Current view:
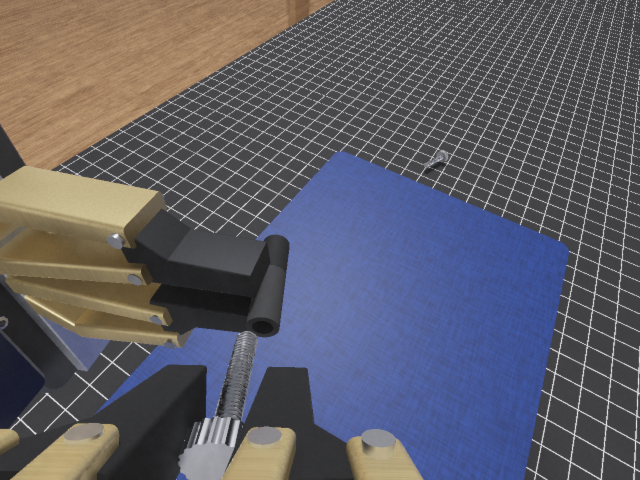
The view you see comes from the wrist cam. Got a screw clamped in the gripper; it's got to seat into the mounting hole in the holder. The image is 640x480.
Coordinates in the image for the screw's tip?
(247, 338)

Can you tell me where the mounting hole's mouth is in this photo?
(262, 327)

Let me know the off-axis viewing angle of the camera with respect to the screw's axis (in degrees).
44°

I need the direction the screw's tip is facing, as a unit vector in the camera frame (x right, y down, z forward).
[0.00, -0.46, 0.89]

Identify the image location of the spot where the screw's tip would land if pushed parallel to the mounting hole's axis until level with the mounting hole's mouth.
(251, 317)

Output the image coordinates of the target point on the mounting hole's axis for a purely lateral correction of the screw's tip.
(259, 348)

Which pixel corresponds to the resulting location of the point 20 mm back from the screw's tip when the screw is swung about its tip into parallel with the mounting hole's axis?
(232, 413)

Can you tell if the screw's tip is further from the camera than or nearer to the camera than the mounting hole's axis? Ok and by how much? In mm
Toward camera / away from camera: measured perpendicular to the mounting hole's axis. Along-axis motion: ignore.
Nearer, 4.0 mm

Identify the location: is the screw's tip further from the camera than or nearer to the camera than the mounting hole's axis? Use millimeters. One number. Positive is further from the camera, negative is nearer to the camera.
-4.0

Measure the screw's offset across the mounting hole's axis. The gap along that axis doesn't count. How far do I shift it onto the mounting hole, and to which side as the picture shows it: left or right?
3.6 mm to the right

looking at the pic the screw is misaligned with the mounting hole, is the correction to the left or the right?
to the right

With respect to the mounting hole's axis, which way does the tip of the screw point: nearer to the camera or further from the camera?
Further

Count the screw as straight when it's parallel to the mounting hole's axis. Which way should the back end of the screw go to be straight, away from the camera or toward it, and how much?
Away from the camera, 13 degrees.

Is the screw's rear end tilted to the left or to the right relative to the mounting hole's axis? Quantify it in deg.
Left, 2°

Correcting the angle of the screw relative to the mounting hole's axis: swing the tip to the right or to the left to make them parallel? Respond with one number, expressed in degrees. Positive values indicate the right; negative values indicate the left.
-2
